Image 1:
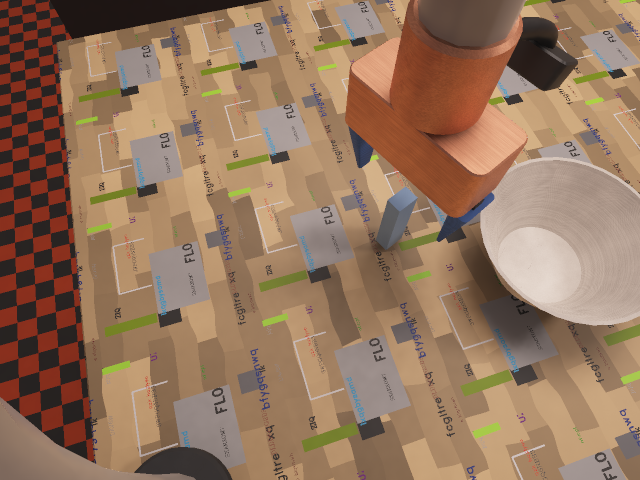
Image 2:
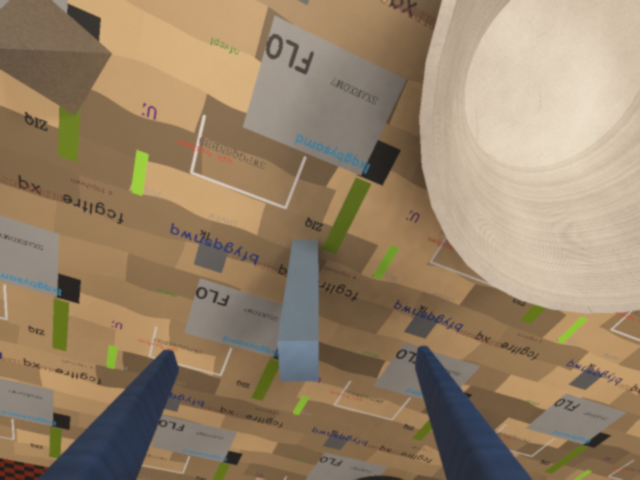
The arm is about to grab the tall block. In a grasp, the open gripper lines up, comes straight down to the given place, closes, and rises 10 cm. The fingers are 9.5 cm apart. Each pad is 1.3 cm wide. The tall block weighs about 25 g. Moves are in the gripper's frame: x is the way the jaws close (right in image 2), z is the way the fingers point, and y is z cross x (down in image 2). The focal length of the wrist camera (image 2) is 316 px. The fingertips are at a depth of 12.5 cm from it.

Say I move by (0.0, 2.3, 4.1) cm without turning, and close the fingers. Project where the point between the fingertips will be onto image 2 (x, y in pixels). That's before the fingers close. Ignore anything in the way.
(302, 328)

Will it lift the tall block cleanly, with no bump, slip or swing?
No.
